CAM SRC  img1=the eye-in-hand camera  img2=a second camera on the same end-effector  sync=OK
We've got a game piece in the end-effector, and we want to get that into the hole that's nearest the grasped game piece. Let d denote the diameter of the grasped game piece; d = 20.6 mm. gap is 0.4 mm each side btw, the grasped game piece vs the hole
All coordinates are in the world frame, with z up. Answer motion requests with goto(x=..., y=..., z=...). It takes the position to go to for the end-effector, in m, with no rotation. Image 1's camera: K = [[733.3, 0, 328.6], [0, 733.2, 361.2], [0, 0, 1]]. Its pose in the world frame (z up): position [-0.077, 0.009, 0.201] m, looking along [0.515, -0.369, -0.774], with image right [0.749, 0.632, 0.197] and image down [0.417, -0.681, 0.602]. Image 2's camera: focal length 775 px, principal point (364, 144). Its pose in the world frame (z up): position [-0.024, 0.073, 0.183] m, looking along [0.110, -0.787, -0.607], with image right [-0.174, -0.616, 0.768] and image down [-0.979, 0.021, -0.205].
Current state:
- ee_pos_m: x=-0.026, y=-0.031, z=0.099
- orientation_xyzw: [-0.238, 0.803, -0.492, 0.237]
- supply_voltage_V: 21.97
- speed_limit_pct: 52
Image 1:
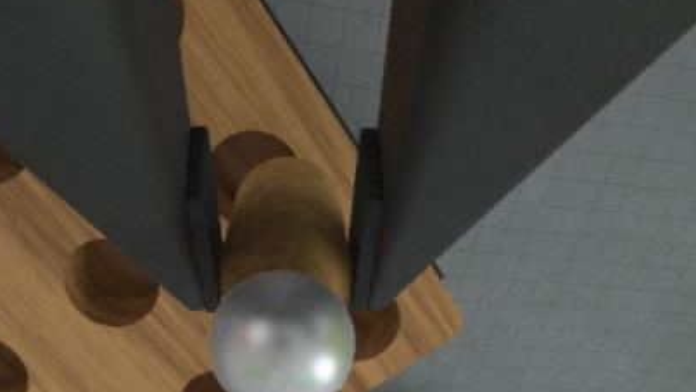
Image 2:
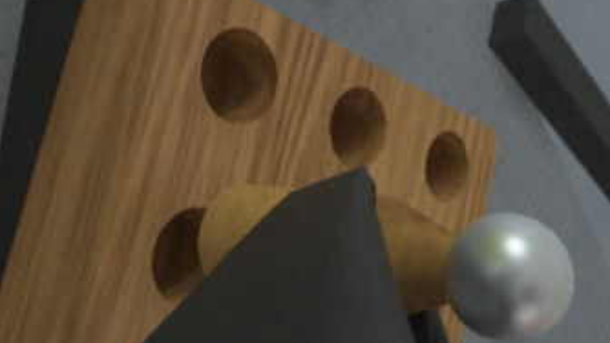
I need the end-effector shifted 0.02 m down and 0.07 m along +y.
goto(x=-0.026, y=0.039, z=0.079)

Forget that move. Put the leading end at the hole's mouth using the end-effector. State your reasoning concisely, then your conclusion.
Now at x=-0.026, y=-0.031, z=0.099
Move by x=-0.002, y=-0.005, z=-0.020
x: -0.026 - 0.002 = -0.028
y: -0.031 - 0.005 = -0.036
z: 0.099 - 0.020 = 0.079
Answer: goto(x=-0.028, y=-0.036, z=0.079)
